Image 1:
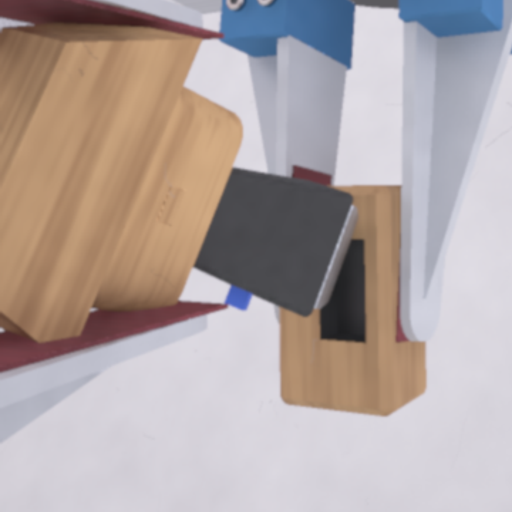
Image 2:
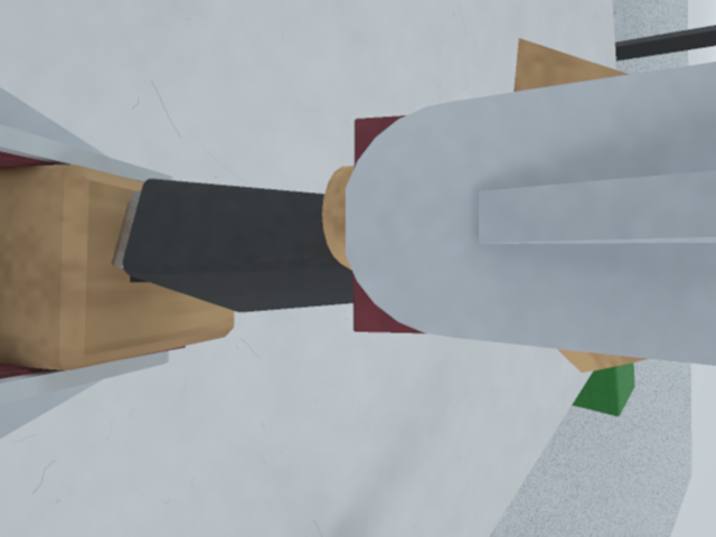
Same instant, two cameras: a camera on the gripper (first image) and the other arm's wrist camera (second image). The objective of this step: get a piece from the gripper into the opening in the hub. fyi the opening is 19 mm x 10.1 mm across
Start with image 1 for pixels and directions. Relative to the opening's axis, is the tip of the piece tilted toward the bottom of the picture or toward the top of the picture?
down
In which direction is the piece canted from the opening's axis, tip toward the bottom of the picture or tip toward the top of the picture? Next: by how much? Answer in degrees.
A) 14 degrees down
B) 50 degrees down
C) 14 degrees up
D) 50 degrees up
A
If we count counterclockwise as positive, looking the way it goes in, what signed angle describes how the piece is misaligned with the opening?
-15°
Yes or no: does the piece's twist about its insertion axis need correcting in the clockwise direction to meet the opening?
No
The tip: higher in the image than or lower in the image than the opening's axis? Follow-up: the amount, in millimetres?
higher, 7.3 mm
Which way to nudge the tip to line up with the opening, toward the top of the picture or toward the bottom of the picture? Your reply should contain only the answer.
down
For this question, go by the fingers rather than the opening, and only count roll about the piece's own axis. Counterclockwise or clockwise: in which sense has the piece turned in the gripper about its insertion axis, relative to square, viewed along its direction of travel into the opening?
Clockwise
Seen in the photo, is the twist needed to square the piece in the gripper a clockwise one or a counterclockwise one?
It's a counterclockwise twist.
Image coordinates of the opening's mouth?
[342, 290]
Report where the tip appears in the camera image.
[325, 252]
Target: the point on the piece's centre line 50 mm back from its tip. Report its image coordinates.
[97, 181]
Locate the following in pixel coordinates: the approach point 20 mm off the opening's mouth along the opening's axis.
[274, 307]
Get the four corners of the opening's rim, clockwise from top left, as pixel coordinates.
[318, 238], [364, 239], [366, 343], [319, 339]
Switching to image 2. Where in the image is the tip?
[167, 252]
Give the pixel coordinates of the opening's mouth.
[171, 248]
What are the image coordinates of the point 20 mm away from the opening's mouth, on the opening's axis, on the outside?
[294, 250]
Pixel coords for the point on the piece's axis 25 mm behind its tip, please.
[319, 251]
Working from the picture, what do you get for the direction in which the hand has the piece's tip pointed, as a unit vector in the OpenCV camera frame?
[-0.87, -0.01, 0.49]
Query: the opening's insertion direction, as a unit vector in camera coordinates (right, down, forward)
[-0.97, -0.02, 0.25]
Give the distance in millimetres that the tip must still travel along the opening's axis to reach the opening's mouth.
4.2 mm
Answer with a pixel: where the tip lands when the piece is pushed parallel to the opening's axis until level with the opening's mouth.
[140, 251]
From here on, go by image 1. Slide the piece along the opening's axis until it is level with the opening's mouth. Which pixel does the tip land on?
[338, 250]
